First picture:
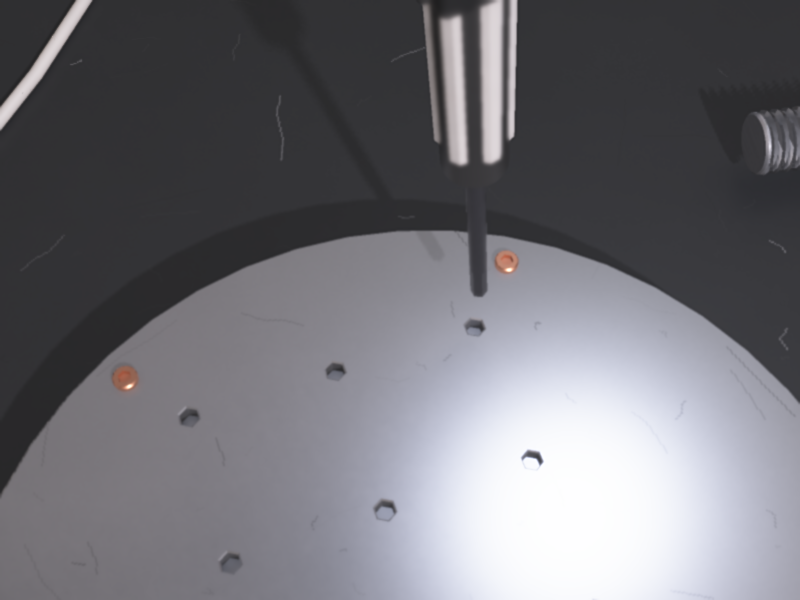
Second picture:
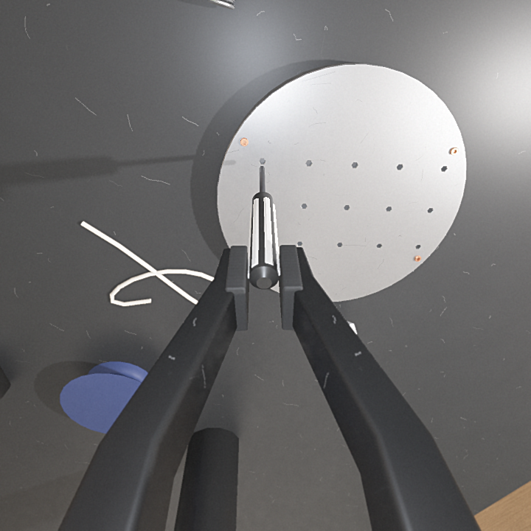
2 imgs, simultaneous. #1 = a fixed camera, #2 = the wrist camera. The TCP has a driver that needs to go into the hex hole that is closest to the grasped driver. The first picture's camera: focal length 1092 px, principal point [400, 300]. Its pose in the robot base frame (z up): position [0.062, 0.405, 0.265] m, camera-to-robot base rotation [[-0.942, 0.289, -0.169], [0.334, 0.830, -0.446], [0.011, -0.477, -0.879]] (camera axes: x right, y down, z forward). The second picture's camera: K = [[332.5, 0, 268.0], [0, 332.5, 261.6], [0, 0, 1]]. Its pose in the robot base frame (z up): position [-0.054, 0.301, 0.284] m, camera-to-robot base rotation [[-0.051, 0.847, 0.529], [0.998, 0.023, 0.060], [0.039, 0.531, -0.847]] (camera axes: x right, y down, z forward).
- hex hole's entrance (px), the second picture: [262, 161]
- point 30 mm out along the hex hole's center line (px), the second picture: [263, 174]
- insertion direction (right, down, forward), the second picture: [-0.04, -0.53, 0.85]
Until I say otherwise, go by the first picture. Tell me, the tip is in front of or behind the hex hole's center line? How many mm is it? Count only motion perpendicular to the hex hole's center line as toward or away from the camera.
0.5 mm behind
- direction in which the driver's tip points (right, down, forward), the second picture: [-0.02, -0.61, 0.80]
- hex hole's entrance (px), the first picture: [474, 326]
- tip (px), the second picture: [262, 167]
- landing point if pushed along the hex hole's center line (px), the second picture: [261, 161]
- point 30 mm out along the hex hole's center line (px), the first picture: [485, 256]
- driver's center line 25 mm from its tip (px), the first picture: [476, 228]
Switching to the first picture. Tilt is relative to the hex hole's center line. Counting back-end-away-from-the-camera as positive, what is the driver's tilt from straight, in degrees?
-2.0 degrees
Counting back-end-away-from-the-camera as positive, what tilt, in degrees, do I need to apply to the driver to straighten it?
2.0 degrees
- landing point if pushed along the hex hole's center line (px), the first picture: [473, 324]
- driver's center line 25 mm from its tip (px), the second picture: [262, 184]
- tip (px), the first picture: [478, 290]
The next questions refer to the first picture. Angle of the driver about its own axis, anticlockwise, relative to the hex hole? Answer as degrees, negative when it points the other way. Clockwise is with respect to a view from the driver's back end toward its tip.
3.4
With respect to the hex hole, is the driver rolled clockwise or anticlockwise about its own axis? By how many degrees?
3.4° anticlockwise
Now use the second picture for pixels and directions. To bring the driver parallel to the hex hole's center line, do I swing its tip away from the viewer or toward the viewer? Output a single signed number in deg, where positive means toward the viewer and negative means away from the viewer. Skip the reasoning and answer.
-5.1
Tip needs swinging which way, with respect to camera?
Away from the camera.
